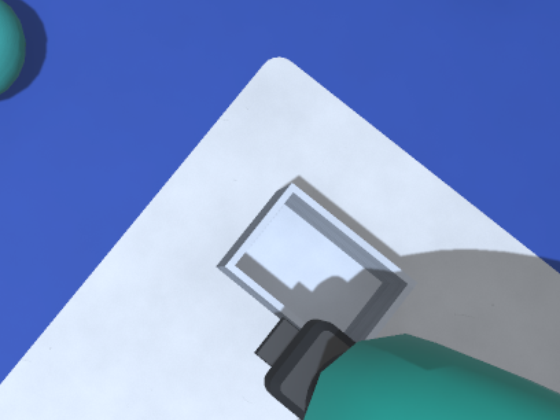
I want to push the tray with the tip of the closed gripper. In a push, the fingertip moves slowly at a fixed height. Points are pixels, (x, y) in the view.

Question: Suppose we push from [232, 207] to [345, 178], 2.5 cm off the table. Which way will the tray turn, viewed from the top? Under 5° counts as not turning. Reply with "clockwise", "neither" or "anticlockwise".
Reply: clockwise
